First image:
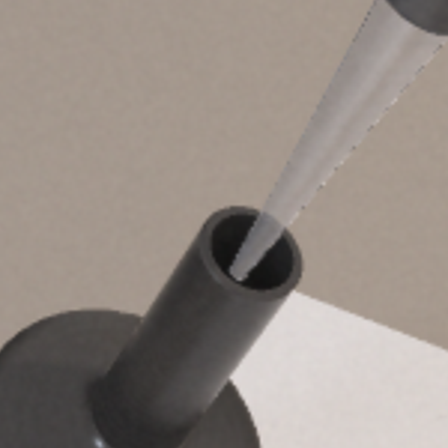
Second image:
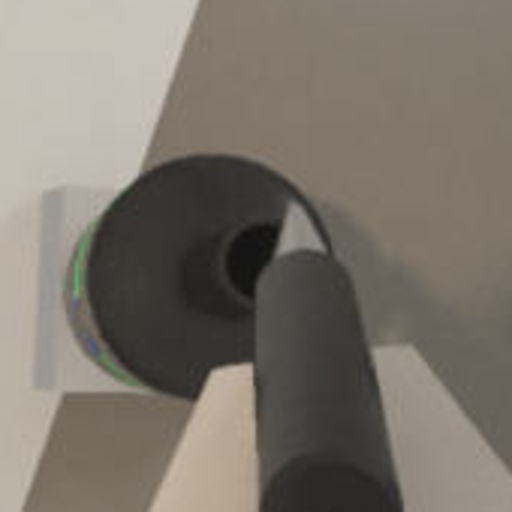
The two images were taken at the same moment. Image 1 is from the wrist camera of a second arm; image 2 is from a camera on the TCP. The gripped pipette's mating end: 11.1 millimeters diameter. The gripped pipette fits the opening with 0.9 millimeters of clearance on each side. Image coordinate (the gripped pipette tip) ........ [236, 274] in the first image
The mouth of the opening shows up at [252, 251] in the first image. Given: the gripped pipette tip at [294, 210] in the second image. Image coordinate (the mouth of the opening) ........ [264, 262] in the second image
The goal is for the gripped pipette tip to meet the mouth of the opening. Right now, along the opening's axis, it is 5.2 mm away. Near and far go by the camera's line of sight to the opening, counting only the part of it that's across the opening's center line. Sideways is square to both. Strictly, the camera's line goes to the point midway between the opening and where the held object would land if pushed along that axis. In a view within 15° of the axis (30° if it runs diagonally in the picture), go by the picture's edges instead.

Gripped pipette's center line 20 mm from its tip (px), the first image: [306, 171]
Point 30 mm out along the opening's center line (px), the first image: [331, 136]
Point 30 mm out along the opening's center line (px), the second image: [298, 252]
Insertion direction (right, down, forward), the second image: [-0.24, 0.10, 0.97]
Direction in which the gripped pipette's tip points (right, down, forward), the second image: [-0.08, -0.21, 0.97]
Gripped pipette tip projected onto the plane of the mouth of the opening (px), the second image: [289, 212]
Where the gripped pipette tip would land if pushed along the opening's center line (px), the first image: [223, 293]
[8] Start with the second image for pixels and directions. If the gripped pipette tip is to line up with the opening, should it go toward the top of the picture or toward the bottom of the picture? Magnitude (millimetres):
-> 8.4 mm down
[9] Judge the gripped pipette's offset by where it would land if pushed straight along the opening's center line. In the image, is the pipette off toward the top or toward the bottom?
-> Top
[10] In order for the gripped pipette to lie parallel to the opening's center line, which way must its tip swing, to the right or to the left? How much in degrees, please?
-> 8.6° left
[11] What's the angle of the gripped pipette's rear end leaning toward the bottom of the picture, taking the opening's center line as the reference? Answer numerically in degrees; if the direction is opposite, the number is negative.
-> 18.0
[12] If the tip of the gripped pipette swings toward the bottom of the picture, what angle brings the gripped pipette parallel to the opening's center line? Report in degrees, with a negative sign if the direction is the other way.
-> 18.0
